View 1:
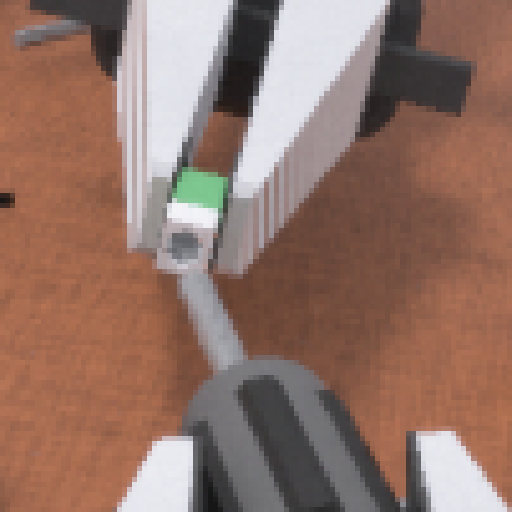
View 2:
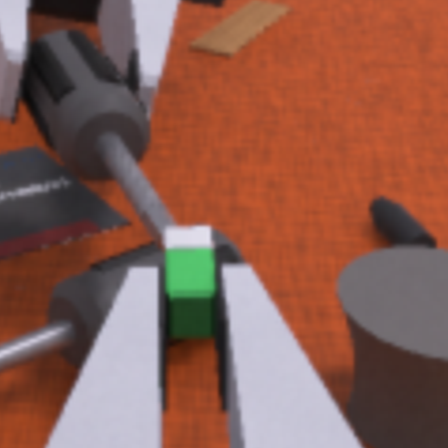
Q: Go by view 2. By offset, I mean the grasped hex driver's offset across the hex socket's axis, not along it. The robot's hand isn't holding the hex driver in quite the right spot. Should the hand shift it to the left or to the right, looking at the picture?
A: It should shift it to the right.
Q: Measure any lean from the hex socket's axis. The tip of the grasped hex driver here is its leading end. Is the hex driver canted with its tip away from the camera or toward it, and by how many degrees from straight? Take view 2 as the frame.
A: Tip away from the camera, 4°
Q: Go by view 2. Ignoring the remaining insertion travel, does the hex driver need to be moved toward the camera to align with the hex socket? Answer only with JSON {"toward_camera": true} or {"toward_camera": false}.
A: {"toward_camera": true}
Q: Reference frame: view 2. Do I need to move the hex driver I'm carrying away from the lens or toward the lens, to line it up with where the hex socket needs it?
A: I need to move it toward the lens.
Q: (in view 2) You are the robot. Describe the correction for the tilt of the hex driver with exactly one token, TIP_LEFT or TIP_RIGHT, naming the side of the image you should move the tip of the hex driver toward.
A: TIP_LEFT
